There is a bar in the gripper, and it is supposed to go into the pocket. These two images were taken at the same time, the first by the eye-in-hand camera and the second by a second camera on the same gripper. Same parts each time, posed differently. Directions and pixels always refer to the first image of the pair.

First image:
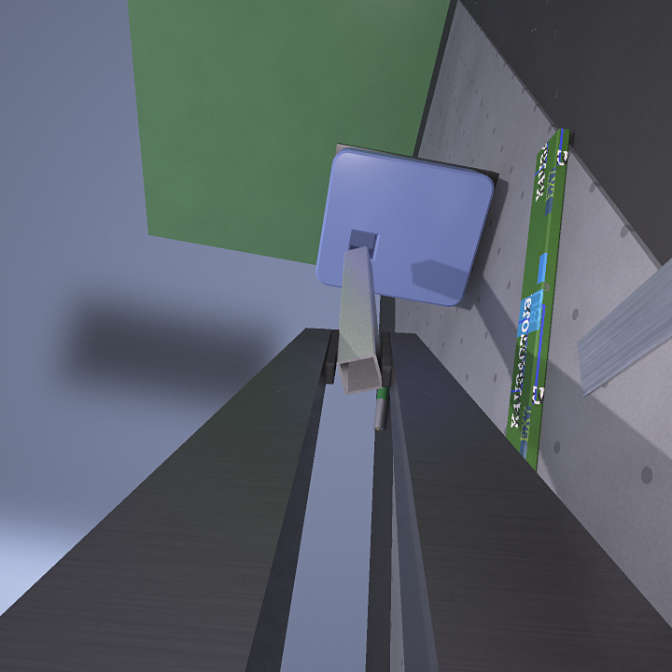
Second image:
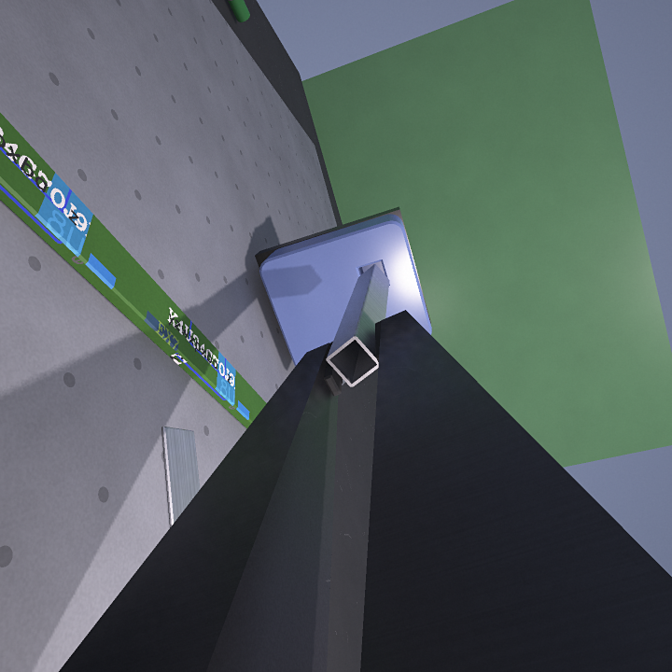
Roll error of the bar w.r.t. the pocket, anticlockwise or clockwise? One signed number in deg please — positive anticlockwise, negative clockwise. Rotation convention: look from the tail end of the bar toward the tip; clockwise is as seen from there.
+23.8
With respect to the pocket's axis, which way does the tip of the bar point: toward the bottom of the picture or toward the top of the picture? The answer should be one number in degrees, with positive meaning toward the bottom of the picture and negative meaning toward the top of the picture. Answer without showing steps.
-2.7
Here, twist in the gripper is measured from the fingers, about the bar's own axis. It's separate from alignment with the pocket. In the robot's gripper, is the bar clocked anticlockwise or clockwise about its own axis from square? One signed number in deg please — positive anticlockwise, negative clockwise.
+15.8
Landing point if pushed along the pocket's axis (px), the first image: [358, 250]

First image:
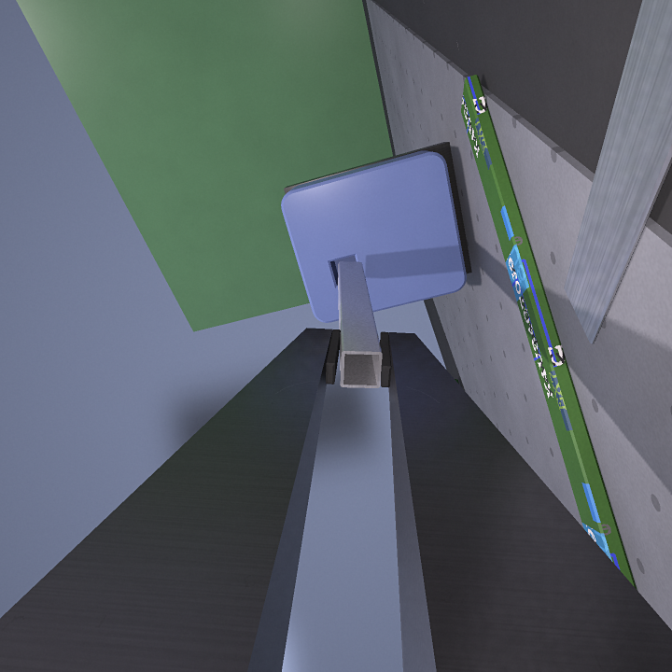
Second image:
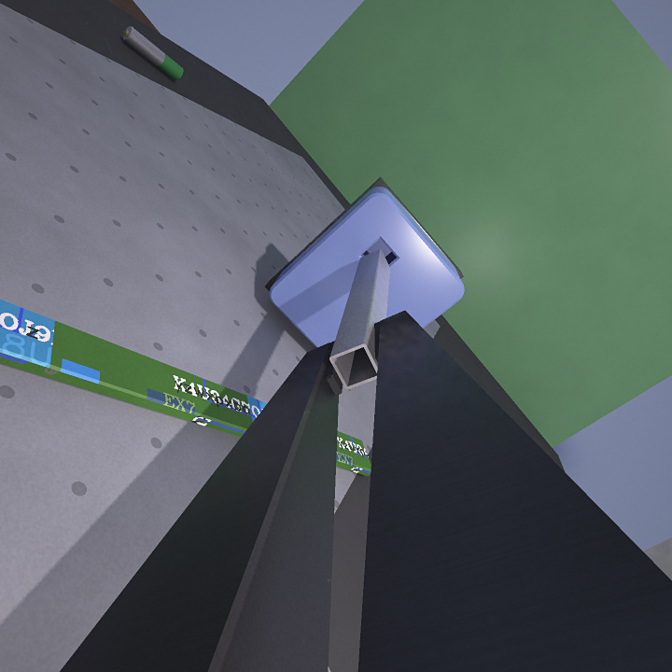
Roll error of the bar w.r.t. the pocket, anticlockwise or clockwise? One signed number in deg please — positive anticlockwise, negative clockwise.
-16.8
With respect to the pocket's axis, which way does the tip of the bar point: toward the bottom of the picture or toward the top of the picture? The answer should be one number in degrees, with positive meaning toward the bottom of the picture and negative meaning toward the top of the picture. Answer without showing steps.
+0.1
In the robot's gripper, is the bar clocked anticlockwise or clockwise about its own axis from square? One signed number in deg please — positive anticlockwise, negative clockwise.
0.0
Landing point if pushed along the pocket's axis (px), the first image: [350, 269]

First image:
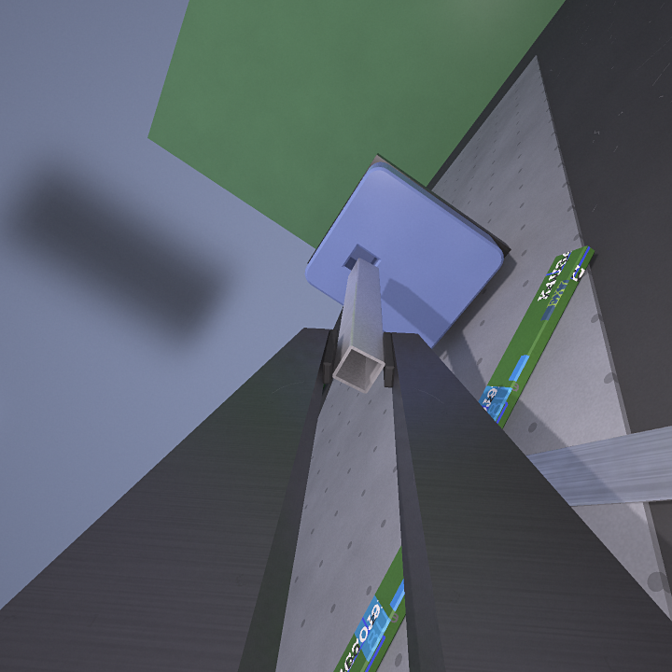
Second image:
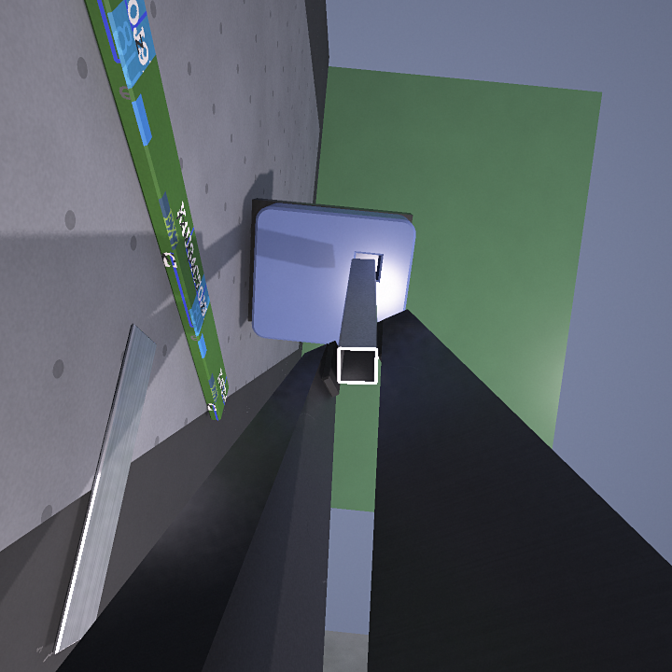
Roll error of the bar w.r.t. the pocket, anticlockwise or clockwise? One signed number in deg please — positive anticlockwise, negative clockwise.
+5.0
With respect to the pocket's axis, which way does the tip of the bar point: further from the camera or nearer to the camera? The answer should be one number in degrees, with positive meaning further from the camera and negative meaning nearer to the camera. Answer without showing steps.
+2.7
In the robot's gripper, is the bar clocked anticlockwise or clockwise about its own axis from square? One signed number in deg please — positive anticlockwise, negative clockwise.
-26.1
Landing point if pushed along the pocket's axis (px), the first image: [365, 266]

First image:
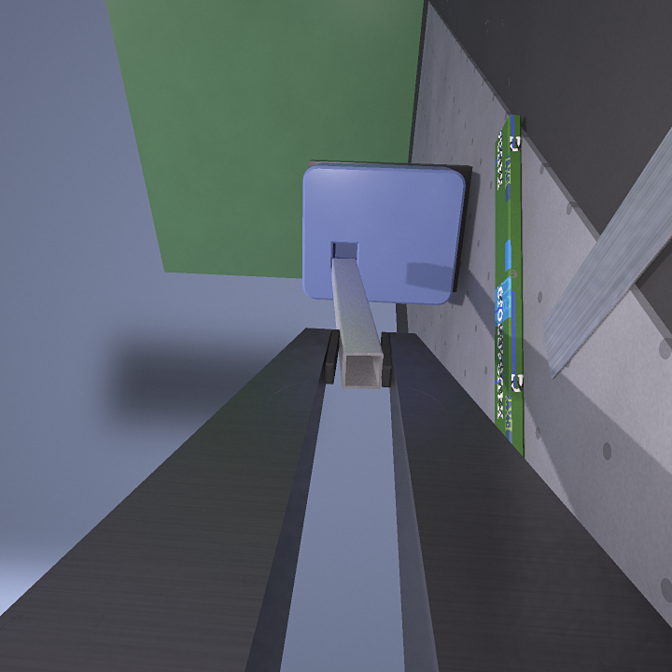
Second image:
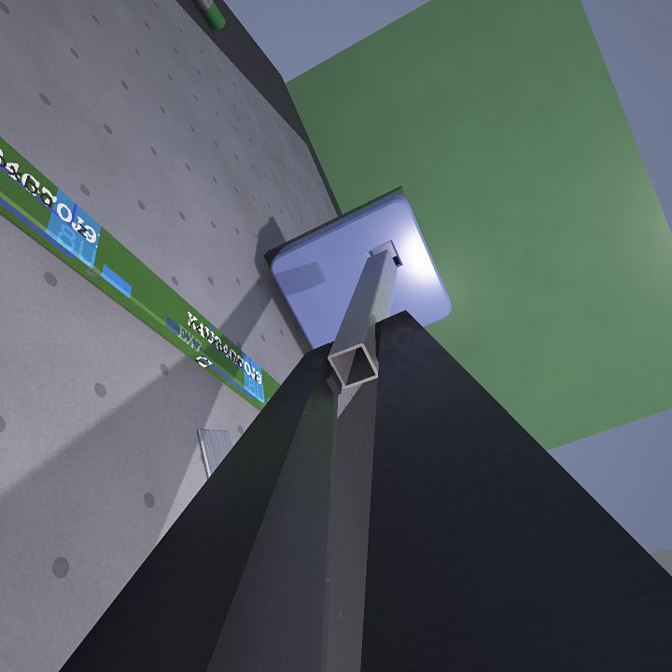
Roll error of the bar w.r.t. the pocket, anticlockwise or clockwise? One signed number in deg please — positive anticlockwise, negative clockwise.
0.0
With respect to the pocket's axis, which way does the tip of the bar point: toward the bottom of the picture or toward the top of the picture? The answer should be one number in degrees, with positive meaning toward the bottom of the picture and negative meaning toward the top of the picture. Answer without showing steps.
-0.4
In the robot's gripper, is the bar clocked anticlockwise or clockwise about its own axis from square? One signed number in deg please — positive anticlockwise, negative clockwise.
0.0
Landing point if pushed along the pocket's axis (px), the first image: [345, 259]
